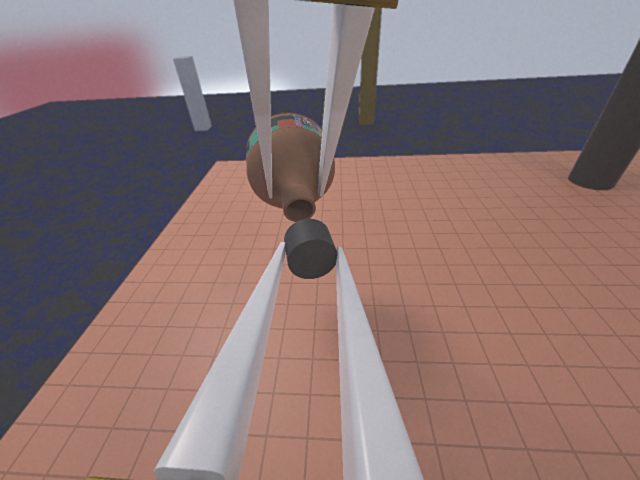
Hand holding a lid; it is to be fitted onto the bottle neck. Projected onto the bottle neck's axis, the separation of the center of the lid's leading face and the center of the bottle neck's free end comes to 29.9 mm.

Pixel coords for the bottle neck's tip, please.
(299, 210)

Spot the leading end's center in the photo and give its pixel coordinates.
(307, 238)

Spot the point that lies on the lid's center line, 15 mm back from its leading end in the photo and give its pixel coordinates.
(311, 253)

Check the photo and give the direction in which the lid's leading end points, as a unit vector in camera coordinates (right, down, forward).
[-0.17, -0.58, 0.80]

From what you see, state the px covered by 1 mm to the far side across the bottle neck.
1.1

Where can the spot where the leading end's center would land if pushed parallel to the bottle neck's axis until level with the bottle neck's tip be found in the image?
(300, 206)

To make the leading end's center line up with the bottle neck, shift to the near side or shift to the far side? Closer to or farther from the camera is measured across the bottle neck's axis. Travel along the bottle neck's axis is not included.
far side

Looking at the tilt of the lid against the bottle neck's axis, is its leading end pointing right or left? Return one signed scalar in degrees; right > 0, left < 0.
-2

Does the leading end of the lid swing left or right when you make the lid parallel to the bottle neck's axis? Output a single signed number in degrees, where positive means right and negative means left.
2

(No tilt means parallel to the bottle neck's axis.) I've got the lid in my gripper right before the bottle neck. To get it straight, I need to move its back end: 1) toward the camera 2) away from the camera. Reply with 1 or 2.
2
